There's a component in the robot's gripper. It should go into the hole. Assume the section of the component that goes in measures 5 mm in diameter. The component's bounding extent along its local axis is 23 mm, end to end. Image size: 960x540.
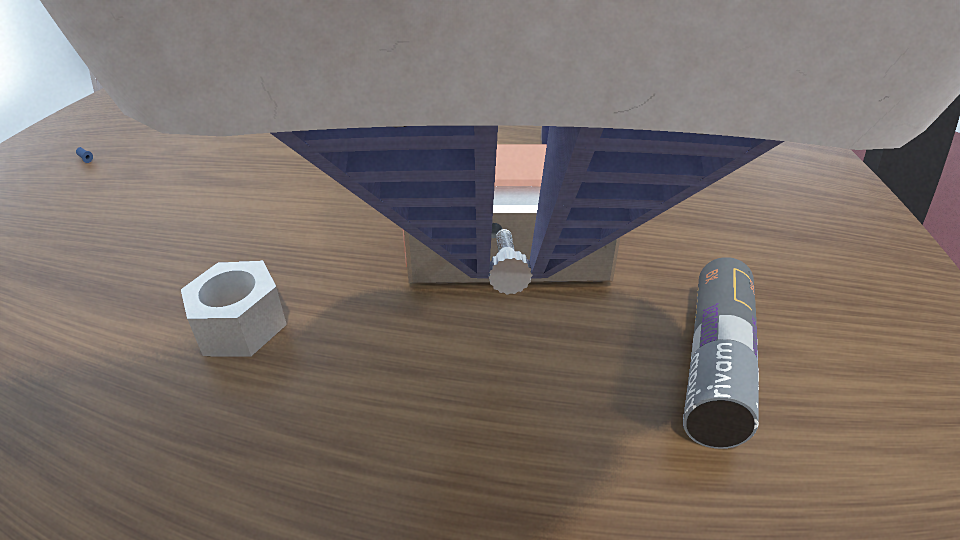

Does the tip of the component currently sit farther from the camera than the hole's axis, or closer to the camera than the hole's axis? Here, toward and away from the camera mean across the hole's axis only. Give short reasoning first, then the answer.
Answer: Leading end at [504, 235], hole at [493, 230]
Gap along the axis ≈ 13.2 mm
Pushed straight in, it lands at [501, 215]
Its miss has a component of 14.5 px closer to the camera
Scale that way ≈ 2.59 px/mm
Offset = 14.5 / 2.59 = 5.6 mm
Answer: Closer
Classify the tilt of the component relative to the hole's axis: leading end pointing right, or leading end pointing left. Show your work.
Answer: Leading end at [504, 235]
20 mm back along its center line: [509, 270]
If it were straight, that would be at [507, 273]
The difference has a component of 2.0 px right
At about 3.58 px/mm, that's 2.0 / 3.58 = 0.6 mm
Its back end leans asin(0.6 / 20) = 2° that way, so its leading end points left
Answer: Left
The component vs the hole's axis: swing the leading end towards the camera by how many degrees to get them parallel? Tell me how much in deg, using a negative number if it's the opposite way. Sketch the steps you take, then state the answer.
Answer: Leading end at [504, 235]
20 mm back along its center line: [509, 270]
If it were straight, that would be at [507, 273]
The difference has a component of 1.9 px closer to the camera
At about 2.92 px/mm, that's 1.9 / 2.92 = 0.7 mm
Its back end leans asin(0.7 / 20) = 2° that way, so its leading end points farther from the camera
Answer: 2
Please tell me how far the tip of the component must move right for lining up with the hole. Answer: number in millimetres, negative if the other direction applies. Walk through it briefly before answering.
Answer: Leading end at [504, 235], hole at [493, 230]
Gap along the axis ≈ 13.2 mm
Pushed straight in, it lands at [501, 215]
Its miss has a component of 9.6 px right
Scale that way ≈ 2.99 px/mm
Offset = 9.6 / 2.99 = 3.2 mm
Answer: -3.2
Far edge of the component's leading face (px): [504, 242]
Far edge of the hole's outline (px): [494, 238]
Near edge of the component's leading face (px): [503, 229]
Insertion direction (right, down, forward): [-0.02, -0.57, 0.82]
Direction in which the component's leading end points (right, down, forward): [-0.04, -0.54, 0.84]
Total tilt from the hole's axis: 2 degrees
